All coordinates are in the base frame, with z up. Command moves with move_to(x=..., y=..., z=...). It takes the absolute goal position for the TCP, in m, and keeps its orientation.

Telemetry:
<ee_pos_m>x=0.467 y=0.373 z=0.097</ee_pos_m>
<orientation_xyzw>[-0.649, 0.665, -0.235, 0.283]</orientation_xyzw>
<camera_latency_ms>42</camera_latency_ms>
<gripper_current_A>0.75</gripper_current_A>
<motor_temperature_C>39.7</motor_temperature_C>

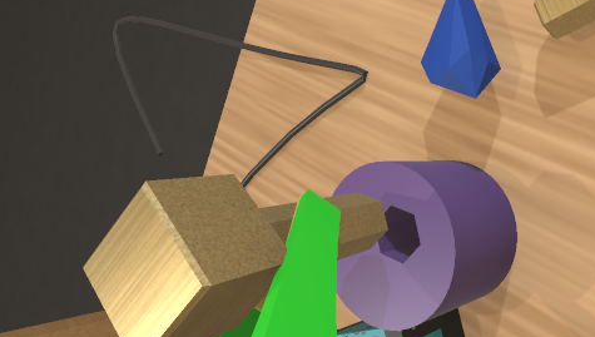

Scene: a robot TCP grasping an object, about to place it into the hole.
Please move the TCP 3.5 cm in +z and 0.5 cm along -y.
move_to(x=0.467, y=0.368, z=0.132)
